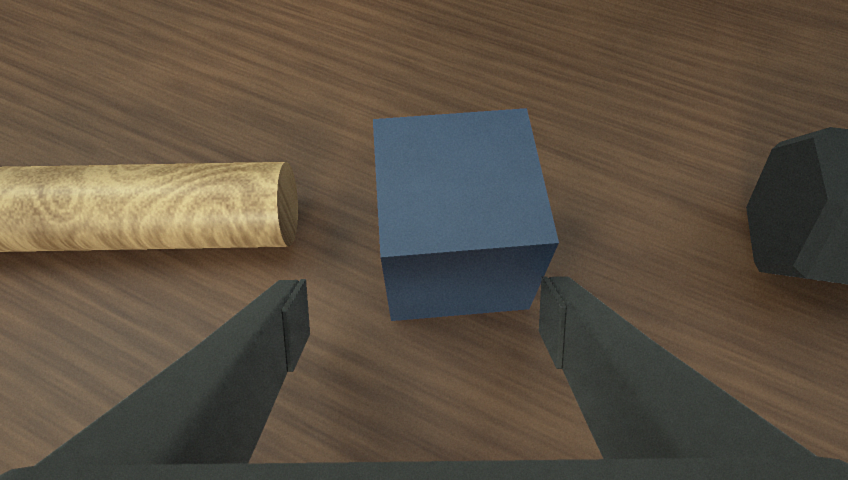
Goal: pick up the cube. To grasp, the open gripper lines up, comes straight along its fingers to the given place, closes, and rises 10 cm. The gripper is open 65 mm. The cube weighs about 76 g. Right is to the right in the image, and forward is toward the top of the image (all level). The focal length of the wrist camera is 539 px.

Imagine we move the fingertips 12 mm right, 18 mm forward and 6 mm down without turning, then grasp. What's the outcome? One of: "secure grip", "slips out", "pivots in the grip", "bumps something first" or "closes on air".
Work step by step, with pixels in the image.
Open fingertips: (357, 259) and (569, 257)
Their height above the table: 13 mm
Way in: clear.
The fingers overlap it by 30 mm from their tips.
Width at the pads: 45 mm
Once gripped, the pads press on it head-on.
Weight: about 76 g
Center of mass: (455, 219)
The pads can hold that.
Answer: secure grip

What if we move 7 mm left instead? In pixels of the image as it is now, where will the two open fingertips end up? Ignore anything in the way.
(284, 306) and (515, 304)

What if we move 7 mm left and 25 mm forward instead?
(293, 231) and (507, 228)
